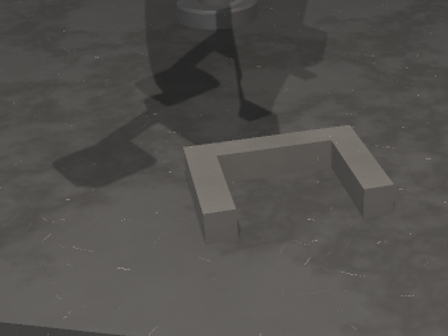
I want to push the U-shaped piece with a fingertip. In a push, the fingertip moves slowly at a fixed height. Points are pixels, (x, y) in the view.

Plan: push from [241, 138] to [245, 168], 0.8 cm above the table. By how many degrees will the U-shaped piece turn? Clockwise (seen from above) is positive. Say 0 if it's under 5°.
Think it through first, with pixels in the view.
In the view, it goes mostly down.
The center of mass is at [280, 172].
The push's line passes left of the center of mass.
Pushing down, left of the center of mass, turns it counterclockwise.
Answer: -15
